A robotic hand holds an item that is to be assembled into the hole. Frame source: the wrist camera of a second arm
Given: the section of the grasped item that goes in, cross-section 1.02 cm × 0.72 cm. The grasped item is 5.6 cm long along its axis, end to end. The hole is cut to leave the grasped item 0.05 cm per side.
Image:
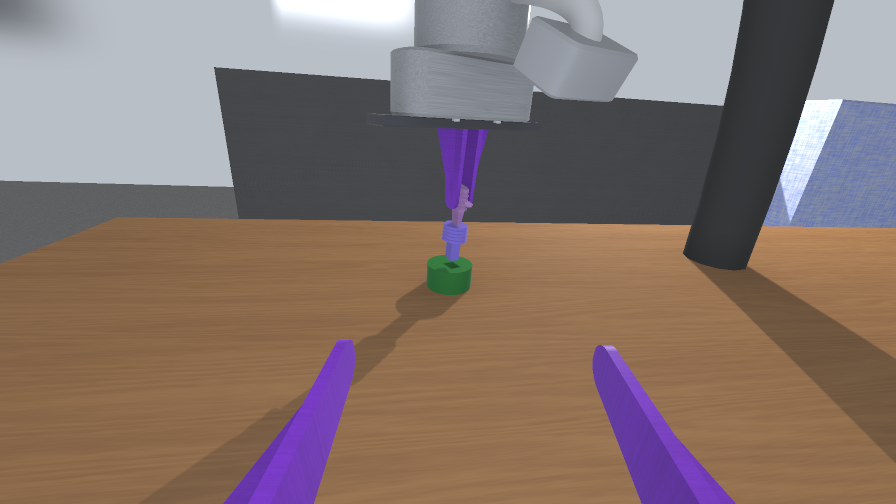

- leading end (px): (451, 257)
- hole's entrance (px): (451, 265)
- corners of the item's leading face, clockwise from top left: (445, 255), (453, 255), (458, 260), (449, 260)
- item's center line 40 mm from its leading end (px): (458, 208)
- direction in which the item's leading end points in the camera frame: [-0.11, 0.92, 0.39]
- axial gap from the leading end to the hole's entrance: 6 mm
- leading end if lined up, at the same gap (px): (452, 257)
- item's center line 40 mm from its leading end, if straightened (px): (455, 207)

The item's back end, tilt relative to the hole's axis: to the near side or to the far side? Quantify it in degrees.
near side, 1.1°

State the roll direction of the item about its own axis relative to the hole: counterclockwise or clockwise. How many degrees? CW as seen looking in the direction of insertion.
Hard to tell from this view: somewhere between 44.0° clockwise and 8.0° clockwise. I'd look again from closer, or from another side.

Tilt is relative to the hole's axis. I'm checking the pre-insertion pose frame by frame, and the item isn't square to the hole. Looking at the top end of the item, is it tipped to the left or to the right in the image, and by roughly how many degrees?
To the right, about 3.2°

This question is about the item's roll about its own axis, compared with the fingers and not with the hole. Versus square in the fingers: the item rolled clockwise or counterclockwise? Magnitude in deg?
Can't tell exactly from this view: somewhere between 34.0° clockwise and 2.0° counterclockwise. A closer look or another angle would help.
